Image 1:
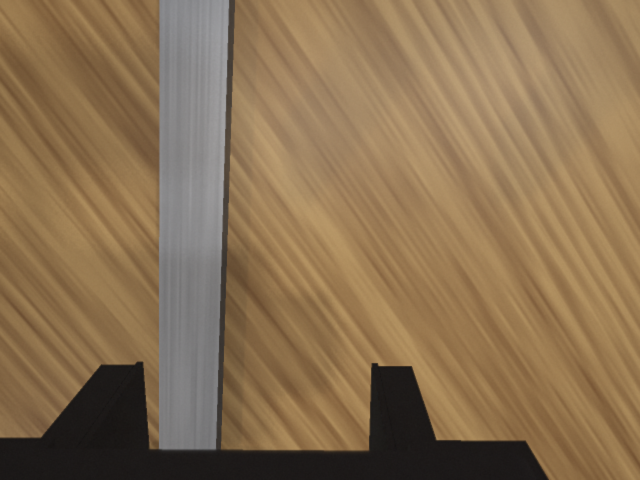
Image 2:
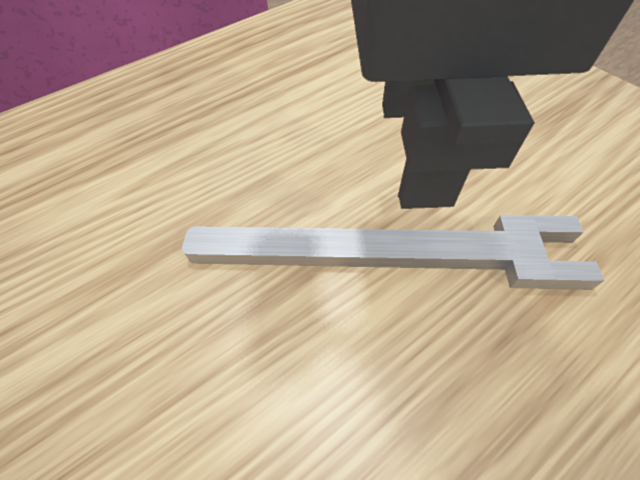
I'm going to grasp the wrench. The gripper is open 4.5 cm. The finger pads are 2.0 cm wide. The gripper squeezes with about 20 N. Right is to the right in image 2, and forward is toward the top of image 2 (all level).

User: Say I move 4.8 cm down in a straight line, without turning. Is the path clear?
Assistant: No.
